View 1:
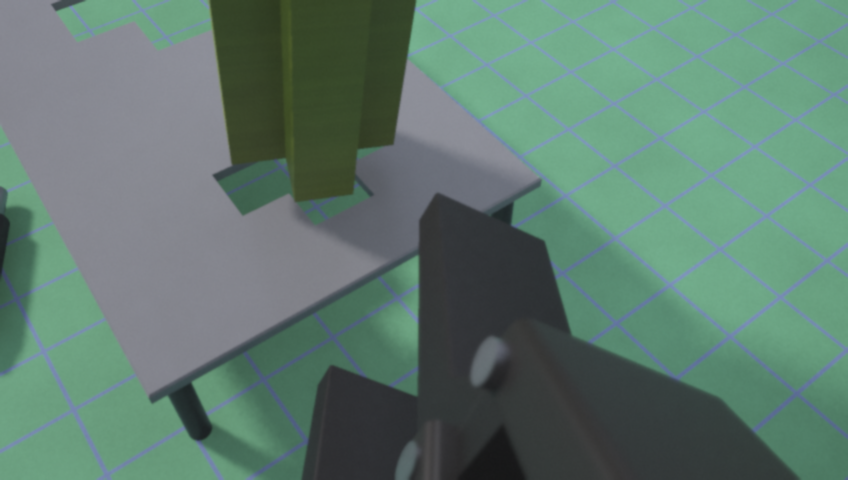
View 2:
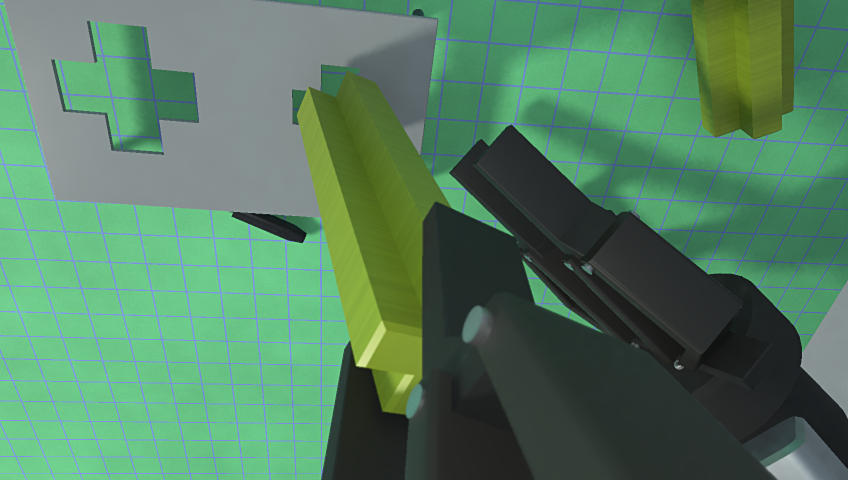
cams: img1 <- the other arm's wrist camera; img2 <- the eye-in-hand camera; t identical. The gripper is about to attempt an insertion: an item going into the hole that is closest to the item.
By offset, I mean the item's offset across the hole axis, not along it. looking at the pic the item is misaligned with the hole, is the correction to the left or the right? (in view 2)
to the left
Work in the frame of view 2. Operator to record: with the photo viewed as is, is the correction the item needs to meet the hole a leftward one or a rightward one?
Leftward
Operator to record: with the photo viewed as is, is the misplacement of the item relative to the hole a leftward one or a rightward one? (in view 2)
Rightward
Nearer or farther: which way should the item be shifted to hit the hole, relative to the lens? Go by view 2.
Farther
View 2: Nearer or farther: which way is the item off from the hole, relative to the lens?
Nearer
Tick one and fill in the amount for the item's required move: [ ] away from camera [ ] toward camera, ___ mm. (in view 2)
Away from camera, 1.9 mm
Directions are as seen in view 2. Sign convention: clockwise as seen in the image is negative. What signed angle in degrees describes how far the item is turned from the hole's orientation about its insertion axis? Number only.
-21
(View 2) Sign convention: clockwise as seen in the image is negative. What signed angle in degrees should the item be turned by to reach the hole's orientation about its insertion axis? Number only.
21
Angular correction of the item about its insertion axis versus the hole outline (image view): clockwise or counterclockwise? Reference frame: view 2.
counterclockwise
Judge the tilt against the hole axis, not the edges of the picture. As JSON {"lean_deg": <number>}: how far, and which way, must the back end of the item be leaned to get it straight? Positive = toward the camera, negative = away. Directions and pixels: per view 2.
{"lean_deg": -2}
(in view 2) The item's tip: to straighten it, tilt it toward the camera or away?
Toward, by 2°.
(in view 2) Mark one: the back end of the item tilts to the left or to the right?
right
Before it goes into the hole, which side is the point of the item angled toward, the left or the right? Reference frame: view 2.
It's angled toward the left.
